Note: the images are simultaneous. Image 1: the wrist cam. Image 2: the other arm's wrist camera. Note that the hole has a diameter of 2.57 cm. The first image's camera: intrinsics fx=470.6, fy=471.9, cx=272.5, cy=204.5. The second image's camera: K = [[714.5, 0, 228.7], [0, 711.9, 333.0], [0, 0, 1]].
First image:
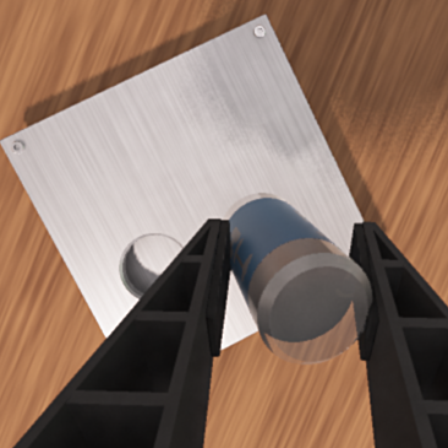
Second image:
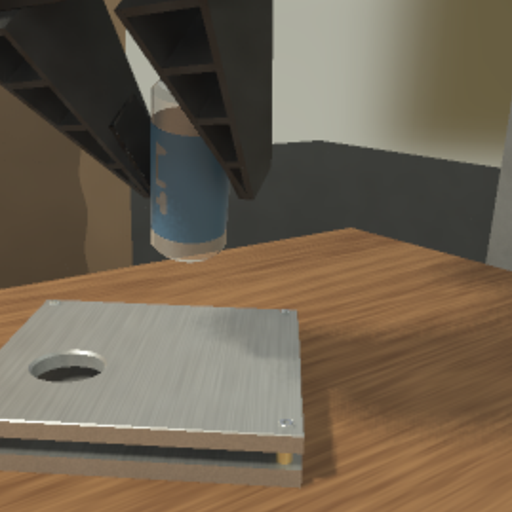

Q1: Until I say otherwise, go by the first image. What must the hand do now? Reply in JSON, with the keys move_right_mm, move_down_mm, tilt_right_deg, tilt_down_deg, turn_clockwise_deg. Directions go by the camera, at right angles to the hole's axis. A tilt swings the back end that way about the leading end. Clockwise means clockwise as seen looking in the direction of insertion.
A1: {"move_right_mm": -38.3, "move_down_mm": 19.6, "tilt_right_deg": -10, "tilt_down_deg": -12, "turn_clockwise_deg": 0}
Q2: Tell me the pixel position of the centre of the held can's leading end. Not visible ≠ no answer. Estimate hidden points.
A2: (258, 230)
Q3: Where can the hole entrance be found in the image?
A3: (155, 268)
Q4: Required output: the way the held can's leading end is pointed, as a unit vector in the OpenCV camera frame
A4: [-0.25, -0.26, 0.93]
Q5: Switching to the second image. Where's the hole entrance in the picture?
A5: (68, 365)
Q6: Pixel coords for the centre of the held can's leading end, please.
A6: (188, 246)
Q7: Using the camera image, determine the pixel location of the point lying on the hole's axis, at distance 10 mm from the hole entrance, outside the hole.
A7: (66, 339)
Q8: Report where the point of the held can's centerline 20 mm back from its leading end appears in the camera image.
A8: (190, 191)
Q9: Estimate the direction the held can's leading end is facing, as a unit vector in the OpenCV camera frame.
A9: [-0.07, 0.80, 0.60]
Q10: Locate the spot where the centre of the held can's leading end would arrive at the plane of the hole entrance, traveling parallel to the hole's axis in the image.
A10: (188, 370)
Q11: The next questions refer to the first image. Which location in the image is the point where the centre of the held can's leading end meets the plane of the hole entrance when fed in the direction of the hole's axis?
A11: (252, 217)
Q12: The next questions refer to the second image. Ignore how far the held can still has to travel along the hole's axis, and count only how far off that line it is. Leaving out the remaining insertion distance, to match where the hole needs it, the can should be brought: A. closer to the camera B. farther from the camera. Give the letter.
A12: B
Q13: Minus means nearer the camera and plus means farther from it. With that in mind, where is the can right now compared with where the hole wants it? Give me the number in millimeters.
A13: -8.6 mm
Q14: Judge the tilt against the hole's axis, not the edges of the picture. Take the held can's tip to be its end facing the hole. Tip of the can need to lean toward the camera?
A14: Yes
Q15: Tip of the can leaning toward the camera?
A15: No
